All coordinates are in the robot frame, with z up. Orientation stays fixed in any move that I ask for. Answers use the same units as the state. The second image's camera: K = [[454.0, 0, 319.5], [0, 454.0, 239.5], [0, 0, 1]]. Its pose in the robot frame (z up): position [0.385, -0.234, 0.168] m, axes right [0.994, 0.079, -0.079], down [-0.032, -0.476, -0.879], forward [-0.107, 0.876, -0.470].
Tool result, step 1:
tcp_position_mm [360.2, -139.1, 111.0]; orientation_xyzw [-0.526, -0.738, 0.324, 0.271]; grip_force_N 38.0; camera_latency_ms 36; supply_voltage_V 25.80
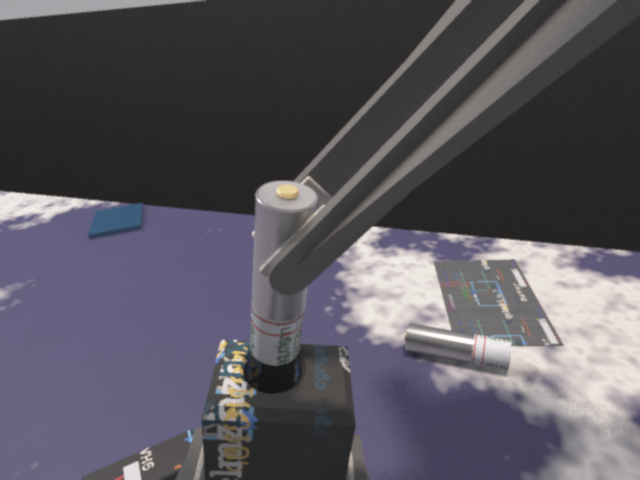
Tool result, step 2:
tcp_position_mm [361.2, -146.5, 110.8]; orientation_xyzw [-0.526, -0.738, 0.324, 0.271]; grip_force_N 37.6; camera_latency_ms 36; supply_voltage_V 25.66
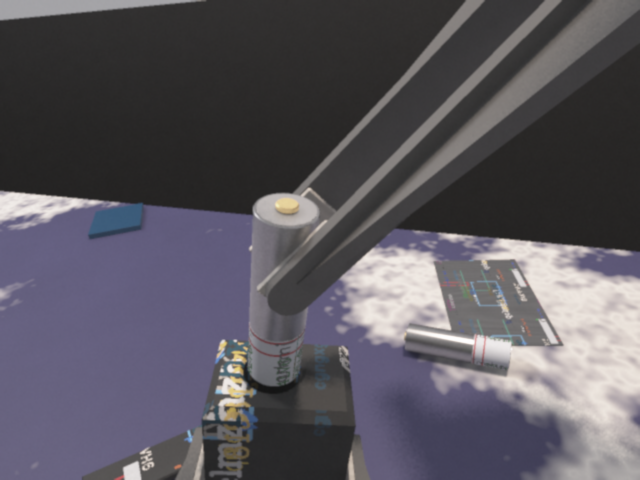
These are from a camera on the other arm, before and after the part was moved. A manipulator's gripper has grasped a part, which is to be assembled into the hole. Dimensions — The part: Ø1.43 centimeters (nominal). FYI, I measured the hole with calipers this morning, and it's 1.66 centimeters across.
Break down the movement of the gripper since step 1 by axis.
[1.0, -7.4, -0.2]
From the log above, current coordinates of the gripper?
[361.2, -146.5, 110.8]
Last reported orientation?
[-0.526, -0.738, 0.324, 0.271]
